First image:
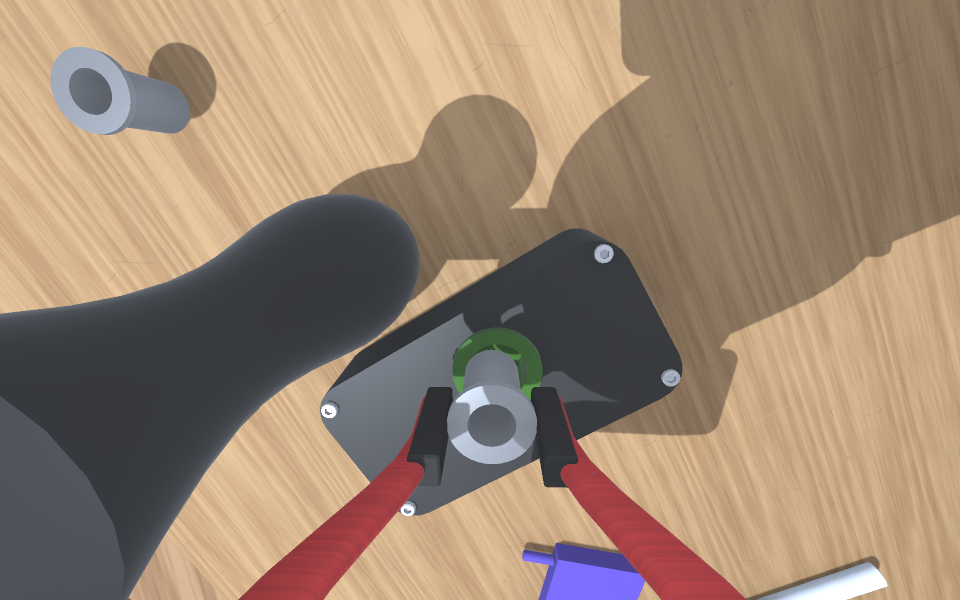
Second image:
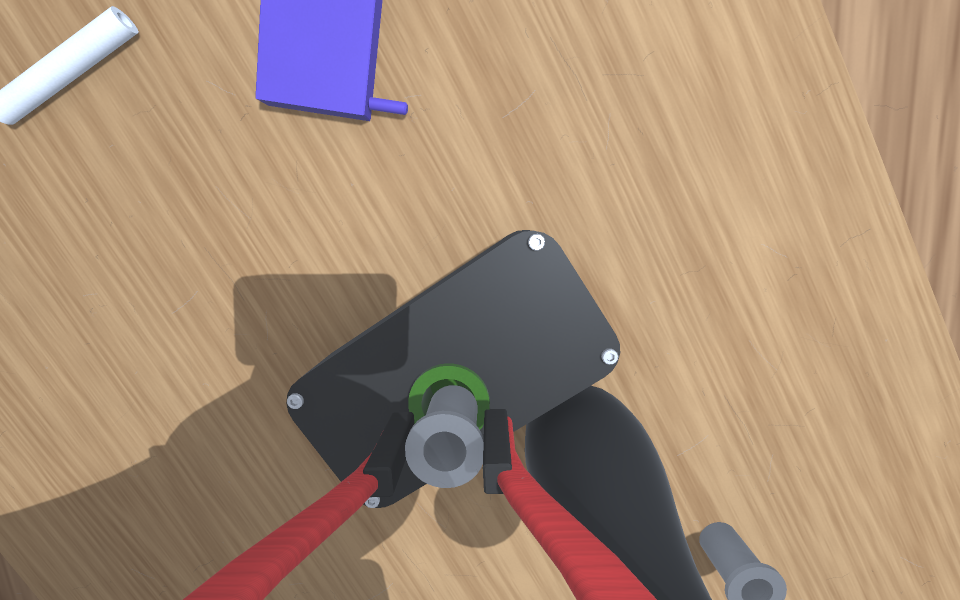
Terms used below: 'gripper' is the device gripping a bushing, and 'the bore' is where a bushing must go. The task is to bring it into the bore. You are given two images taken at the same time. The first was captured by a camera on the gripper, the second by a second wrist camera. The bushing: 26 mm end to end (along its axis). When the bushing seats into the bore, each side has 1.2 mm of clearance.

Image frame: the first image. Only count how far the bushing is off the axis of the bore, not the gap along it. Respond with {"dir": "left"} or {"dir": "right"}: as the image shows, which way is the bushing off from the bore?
{"dir": "left"}
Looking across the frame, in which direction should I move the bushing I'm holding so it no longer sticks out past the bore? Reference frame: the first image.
To the right.
